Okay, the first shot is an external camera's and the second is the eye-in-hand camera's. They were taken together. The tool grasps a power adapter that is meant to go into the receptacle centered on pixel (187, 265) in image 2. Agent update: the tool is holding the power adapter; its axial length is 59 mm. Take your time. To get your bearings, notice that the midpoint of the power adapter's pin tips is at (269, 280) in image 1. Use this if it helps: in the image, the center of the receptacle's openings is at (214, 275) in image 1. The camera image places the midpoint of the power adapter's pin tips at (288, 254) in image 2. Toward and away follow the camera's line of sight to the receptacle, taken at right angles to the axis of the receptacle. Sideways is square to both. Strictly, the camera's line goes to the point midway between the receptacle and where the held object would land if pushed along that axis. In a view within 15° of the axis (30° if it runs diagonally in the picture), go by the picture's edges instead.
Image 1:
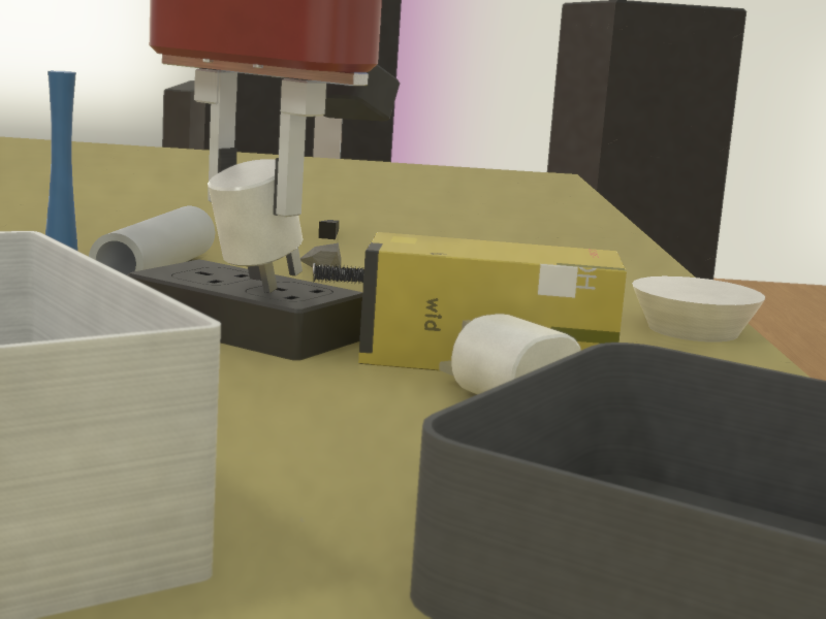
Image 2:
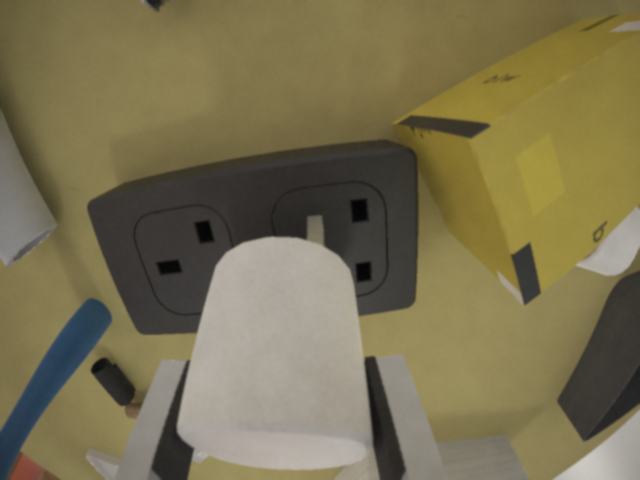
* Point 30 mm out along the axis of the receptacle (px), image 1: (216, 220)
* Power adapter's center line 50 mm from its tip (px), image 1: (251, 190)
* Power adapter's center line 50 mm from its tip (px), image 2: (280, 414)
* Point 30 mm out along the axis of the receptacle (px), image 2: (154, 319)
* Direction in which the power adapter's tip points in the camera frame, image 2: [-0.03, -0.64, 0.77]
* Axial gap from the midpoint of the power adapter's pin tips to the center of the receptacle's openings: 3.4 mm
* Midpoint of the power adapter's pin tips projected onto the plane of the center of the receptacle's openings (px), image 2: (289, 250)
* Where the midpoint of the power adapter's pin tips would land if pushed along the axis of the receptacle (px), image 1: (269, 286)
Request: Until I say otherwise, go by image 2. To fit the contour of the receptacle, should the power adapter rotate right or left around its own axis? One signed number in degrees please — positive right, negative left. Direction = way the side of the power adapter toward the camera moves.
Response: -1
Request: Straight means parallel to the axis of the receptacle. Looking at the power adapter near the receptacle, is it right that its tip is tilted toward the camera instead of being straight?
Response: Yes
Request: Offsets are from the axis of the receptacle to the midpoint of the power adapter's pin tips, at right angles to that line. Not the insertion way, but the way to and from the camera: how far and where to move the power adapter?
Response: 20.4 mm farther from the camera
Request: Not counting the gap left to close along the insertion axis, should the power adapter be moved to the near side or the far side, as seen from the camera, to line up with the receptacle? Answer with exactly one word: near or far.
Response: far
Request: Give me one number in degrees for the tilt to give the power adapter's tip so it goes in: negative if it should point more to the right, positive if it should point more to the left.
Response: -6°
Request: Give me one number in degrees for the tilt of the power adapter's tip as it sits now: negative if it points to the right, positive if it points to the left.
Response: +6°
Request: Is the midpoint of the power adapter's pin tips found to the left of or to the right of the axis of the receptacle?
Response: Right
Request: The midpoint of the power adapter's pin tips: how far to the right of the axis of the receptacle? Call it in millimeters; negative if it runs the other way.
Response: 29.6
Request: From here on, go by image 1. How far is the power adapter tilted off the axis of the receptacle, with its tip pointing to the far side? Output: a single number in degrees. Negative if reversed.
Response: 10
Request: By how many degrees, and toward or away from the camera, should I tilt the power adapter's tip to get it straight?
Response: 10 degrees, toward the camera.
